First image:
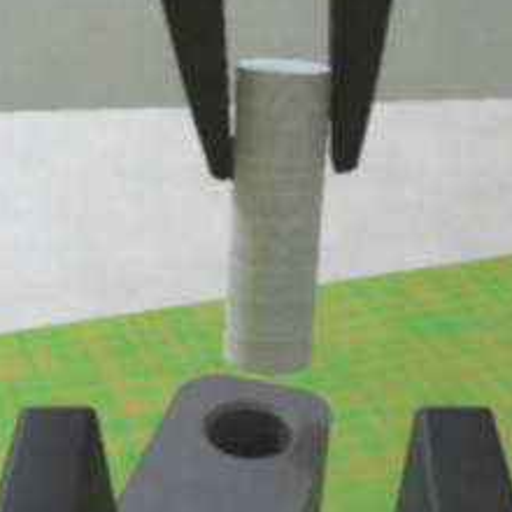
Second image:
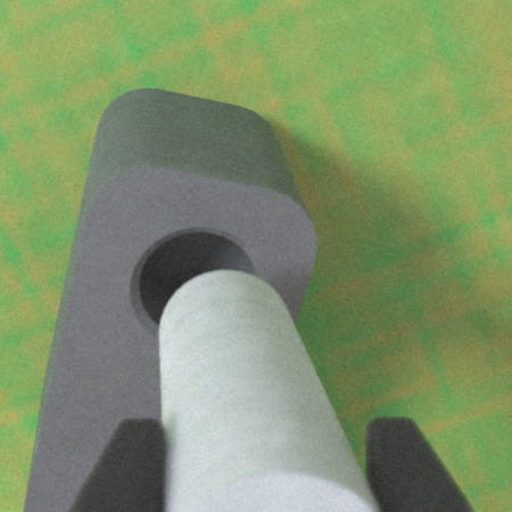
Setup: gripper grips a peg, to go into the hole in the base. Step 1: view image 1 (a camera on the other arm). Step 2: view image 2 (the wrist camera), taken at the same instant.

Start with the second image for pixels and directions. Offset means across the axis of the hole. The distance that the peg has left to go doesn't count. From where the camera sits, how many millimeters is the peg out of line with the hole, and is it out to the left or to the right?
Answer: 2.8 mm, to the right

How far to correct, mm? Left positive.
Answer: 2.8 mm

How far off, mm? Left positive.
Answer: -2.8 mm

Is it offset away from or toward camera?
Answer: Toward

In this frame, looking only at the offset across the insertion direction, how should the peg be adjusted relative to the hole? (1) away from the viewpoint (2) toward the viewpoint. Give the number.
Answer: 1

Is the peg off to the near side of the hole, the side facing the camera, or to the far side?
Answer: near

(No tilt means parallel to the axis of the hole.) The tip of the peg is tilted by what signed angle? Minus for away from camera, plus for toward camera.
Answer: -10°

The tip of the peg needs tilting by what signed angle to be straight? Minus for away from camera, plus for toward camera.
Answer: +10°

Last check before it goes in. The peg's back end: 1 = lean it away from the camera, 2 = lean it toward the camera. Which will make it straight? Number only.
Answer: 1
